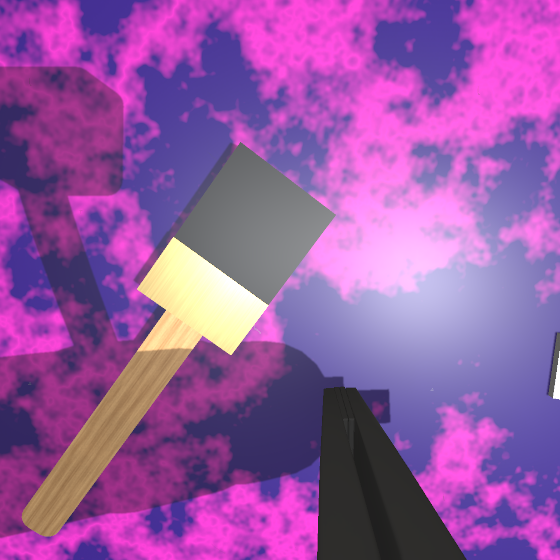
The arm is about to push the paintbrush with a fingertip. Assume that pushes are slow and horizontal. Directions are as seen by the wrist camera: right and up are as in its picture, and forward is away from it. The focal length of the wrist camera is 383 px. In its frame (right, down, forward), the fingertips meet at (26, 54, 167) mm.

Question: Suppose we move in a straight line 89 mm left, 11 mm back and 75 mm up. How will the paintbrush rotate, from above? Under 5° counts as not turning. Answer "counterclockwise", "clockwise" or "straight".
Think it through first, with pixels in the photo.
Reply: The push goes from (338, 404) to (125, 229).
In the photo, it goes mostly left.
The center of mass is at (183, 325).
The push's line passes above the center of mass.
Pushing left, above the center of mass, turns it counterclockwise.
Answer: counterclockwise

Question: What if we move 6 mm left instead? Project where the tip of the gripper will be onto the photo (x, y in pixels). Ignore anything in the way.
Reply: (324, 404)

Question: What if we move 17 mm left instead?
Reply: (299, 404)
